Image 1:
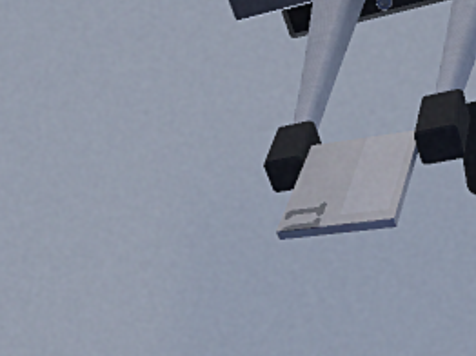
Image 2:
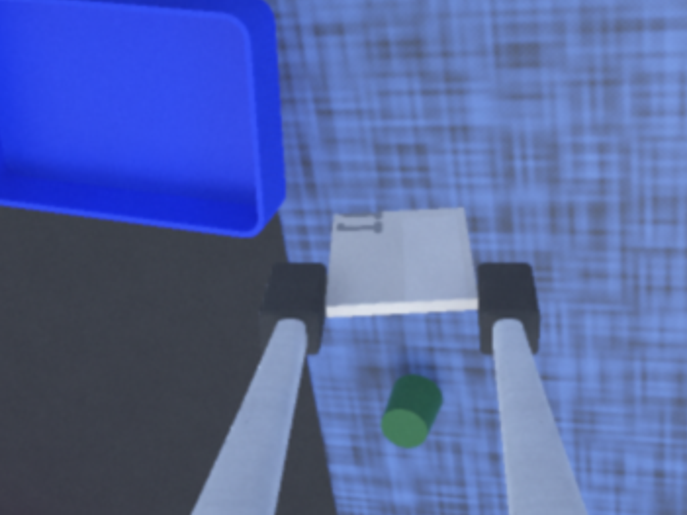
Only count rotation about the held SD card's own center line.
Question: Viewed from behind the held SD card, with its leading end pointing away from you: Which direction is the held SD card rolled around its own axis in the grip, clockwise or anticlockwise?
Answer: anticlockwise

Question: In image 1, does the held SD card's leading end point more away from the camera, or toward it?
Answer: toward
